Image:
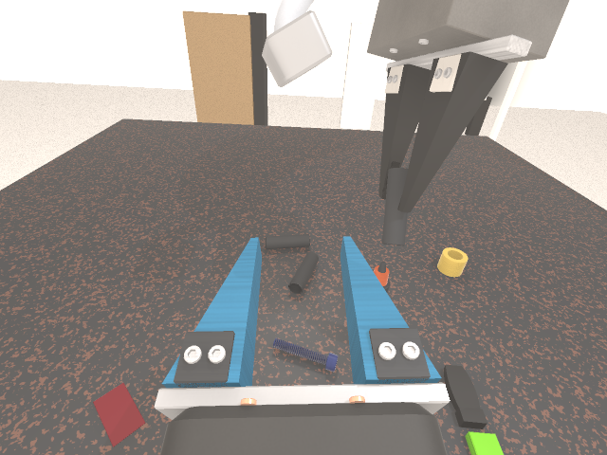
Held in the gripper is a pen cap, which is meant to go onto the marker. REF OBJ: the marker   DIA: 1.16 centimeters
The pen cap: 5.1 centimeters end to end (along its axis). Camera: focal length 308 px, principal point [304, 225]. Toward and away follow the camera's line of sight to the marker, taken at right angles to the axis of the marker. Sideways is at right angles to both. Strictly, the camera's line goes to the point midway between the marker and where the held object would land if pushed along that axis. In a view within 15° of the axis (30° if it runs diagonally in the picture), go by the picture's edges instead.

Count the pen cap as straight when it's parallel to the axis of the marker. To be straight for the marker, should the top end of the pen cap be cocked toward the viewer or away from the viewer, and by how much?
Toward the viewer, 36°
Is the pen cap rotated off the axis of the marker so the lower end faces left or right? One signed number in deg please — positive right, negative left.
9
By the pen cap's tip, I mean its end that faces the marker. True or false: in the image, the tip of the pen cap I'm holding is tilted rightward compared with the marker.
True
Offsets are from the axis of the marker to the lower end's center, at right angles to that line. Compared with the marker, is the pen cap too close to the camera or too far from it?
Too far
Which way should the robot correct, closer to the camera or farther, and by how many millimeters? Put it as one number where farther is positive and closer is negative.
-3.4 mm
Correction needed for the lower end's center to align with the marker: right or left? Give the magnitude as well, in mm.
2.9 mm left
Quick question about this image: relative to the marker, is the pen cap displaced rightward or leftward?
It's displaced rightward.
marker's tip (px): [383, 263]
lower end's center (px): [393, 244]
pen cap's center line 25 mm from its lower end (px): [396, 208]
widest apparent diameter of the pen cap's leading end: 23 px
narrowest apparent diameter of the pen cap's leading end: 1 px
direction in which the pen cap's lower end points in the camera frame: [-0.11, 0.99, -0.05]
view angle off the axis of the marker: 52 deg
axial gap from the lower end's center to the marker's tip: 14.8 mm
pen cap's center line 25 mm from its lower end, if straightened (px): [401, 213]
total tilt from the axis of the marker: 37 deg
